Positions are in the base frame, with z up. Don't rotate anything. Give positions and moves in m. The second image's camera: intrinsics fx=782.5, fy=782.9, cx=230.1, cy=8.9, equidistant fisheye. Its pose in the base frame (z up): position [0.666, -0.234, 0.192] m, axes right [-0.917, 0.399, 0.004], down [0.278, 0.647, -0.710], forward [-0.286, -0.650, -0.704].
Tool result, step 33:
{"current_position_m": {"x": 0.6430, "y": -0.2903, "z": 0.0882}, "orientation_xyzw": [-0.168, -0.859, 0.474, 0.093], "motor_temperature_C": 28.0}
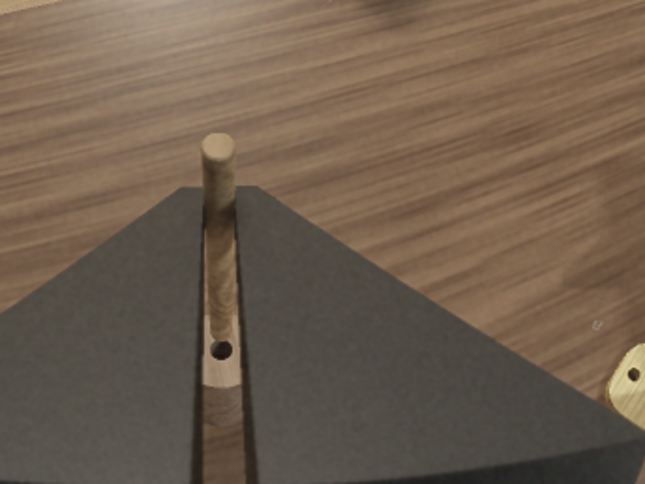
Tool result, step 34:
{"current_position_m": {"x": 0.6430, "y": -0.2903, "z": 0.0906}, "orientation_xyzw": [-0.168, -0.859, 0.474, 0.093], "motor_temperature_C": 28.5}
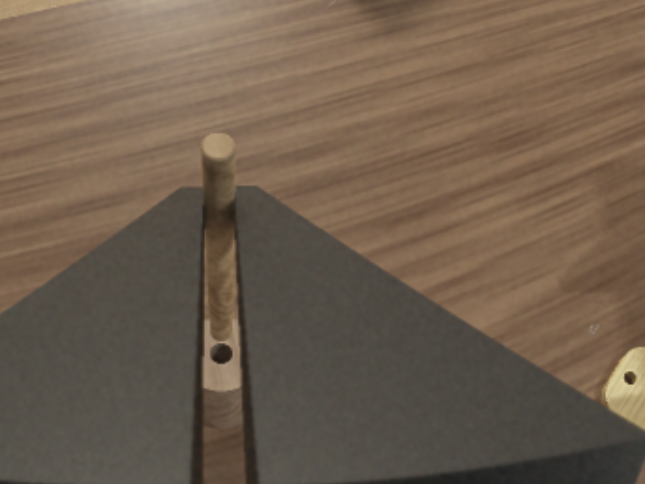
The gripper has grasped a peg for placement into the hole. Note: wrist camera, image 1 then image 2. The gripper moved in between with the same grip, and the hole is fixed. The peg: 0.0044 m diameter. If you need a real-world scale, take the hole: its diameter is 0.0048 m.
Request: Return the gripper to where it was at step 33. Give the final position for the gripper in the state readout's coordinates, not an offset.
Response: {"x": 0.6430, "y": -0.2903, "z": 0.0882}
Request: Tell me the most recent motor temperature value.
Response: 28.5 C
